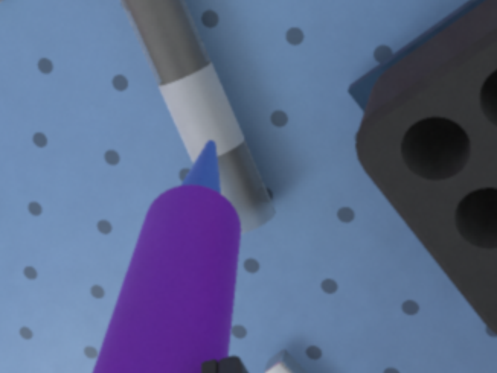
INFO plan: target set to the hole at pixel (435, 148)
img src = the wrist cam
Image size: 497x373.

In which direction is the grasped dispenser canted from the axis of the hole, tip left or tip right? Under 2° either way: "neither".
Left

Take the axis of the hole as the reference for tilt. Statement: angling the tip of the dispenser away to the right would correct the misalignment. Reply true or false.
true
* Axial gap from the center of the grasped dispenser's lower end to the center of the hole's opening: 19 mm
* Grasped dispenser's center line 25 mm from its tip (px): (199, 198)
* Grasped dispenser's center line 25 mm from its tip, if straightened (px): (173, 191)
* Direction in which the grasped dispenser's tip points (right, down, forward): [0.10, -0.39, 0.92]
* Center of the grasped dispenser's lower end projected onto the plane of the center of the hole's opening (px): (233, 116)
